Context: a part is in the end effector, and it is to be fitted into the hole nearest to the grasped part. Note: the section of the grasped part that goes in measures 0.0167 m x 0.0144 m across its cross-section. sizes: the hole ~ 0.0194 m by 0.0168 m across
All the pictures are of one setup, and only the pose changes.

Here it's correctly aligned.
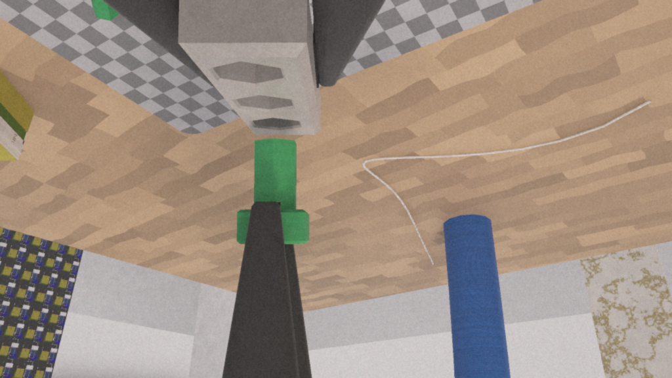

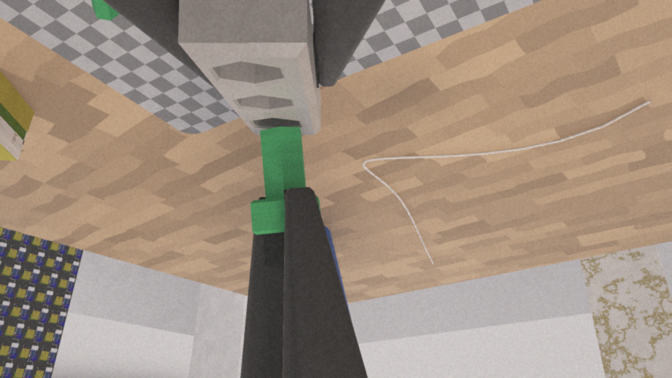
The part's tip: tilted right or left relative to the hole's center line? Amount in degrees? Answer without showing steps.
left, 5.3 degrees
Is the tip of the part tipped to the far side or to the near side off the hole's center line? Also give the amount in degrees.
near side, 0.5 degrees
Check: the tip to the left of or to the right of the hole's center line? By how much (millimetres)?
right, 1.8 mm
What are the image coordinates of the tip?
(281, 131)
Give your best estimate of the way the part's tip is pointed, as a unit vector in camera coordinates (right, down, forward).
[-0.09, -0.99, 0.07]
